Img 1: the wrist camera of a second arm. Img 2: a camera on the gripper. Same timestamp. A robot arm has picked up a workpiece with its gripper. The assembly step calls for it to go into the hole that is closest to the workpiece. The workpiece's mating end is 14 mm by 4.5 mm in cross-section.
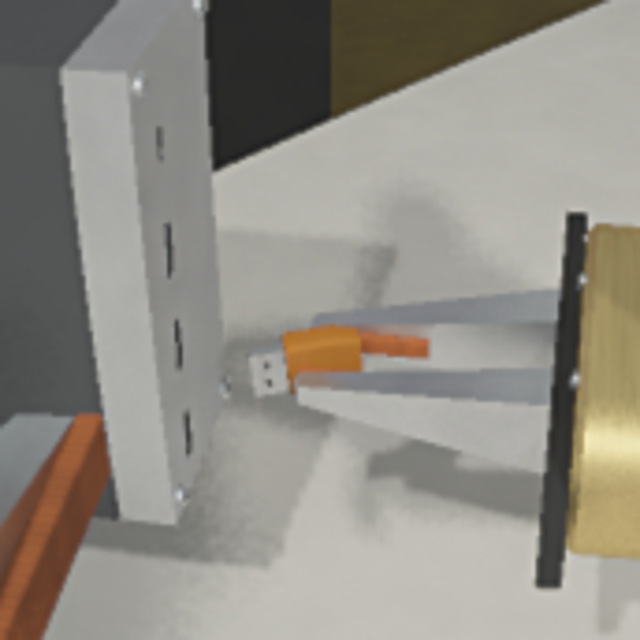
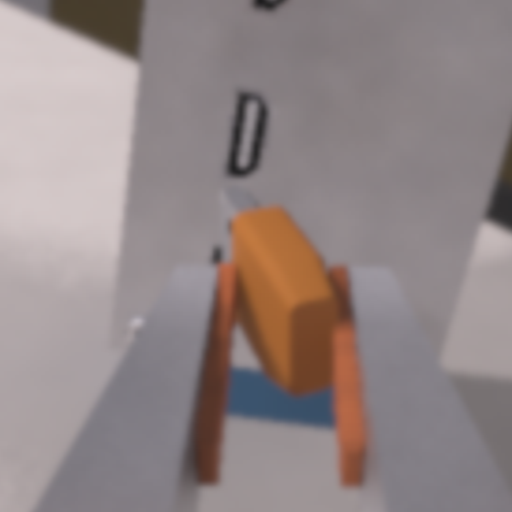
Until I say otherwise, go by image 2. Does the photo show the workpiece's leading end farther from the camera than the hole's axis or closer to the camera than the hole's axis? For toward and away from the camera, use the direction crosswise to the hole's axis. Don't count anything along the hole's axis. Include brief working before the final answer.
Image 2: tip at [237, 230], hole at [247, 137]
Image 1: tip at [250, 371], hole at [178, 345]
Let g be the gap along the axis, d the offset away from image 2's camera, and s the offset to the right in image 2
s ≈ 0.0 mm
In image 2 it looks 13.0 mm out along the axis: 0.42 g + 0.91 d = 13.0
In image 1 it looks 18.2 mm out along the axis: 0.96 g + 0.17 d + 0.21 s = 18.2
Solving: g = 17.9 mm, d = 6.0 mm
Answer: Farther
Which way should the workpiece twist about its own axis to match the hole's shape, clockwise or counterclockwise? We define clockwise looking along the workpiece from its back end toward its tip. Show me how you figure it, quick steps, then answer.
Across its tip, its midline runs from [221, 233] to [252, 227]
Matched to the hole, that would run from [221, 230] to [252, 229]
So it's rolled about 9° counterclockwise
Answer: Clockwise
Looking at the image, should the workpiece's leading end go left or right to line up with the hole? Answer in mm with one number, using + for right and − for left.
0.0
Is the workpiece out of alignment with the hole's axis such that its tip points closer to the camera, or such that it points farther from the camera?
Farther
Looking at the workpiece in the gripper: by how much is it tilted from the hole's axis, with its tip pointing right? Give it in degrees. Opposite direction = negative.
-21
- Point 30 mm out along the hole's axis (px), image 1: [297, 356]
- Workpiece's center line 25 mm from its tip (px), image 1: [349, 353]
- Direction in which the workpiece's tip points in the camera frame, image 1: [-0.96, 0.16, -0.23]
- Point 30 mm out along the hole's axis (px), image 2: [236, 240]
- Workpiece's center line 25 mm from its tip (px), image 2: [304, 334]
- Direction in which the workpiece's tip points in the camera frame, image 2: [-0.36, -0.38, 0.85]
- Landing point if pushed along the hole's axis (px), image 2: [243, 171]
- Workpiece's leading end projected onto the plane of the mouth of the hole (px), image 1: [180, 363]
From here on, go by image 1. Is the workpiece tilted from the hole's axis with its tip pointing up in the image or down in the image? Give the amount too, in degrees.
Down, 16°
